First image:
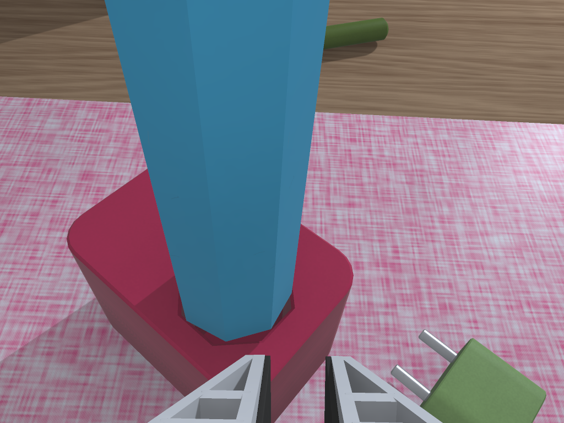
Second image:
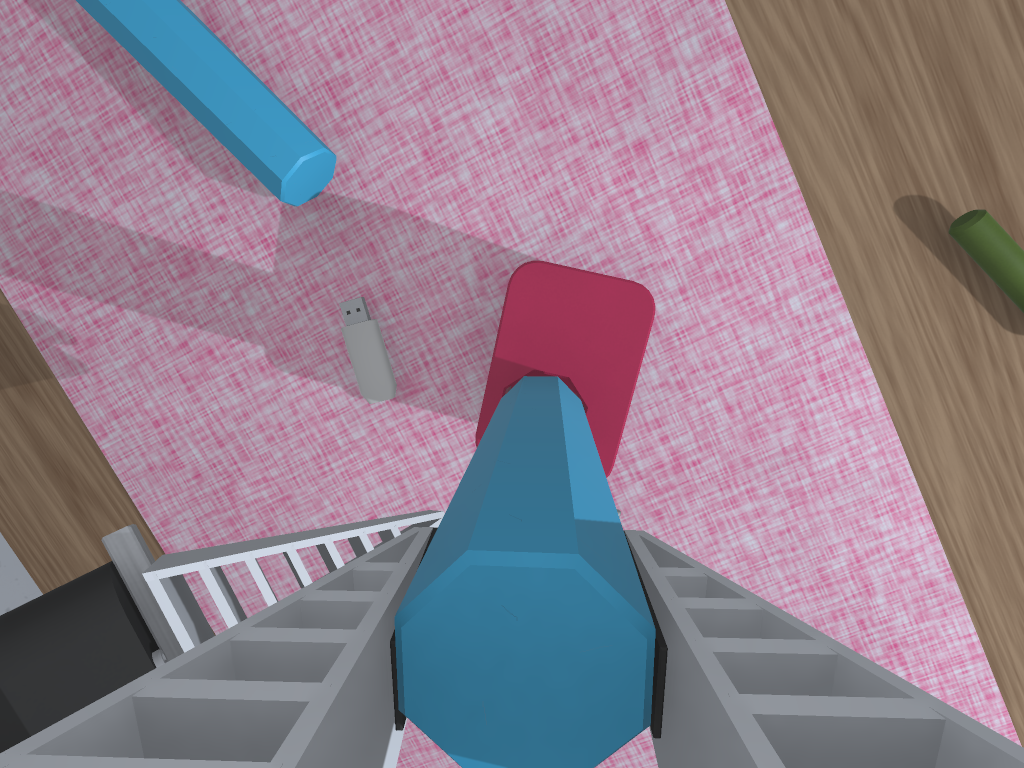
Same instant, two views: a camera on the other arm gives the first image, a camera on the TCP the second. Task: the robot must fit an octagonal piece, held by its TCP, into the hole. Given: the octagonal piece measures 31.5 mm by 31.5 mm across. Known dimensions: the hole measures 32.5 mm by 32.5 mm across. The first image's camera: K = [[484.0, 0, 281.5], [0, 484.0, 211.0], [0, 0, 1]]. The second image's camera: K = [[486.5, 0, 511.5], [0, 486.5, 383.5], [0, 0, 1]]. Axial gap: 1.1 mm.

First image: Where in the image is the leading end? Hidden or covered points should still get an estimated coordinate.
(234, 289)
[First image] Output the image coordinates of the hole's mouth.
(236, 290)
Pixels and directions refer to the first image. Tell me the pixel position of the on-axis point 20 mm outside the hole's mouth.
(234, 254)
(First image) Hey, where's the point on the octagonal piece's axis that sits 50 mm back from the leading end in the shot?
(227, 179)
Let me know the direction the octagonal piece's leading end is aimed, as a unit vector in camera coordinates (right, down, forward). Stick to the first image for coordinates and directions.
[-0.05, 0.61, 0.79]
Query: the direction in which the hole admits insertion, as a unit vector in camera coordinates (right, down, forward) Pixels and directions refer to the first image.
[-0.05, 0.61, 0.79]
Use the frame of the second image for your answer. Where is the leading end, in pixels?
(540, 414)
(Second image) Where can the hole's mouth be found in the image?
(541, 414)
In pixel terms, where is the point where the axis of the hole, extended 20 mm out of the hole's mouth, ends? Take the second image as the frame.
(540, 427)
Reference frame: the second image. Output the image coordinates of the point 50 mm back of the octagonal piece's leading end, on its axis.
(537, 453)
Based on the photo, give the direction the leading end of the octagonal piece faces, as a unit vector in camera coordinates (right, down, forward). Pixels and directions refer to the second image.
[0.07, -0.17, 0.98]
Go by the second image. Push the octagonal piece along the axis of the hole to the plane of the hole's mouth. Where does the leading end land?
(540, 414)
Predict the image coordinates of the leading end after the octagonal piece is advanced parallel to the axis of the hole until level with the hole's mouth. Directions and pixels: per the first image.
(235, 291)
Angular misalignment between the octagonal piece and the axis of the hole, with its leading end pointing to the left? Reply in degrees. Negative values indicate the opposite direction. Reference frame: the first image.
0
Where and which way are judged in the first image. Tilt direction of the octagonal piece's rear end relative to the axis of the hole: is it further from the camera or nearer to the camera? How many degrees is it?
0 degrees
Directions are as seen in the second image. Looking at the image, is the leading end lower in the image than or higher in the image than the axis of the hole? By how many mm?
Higher, 0.1 mm
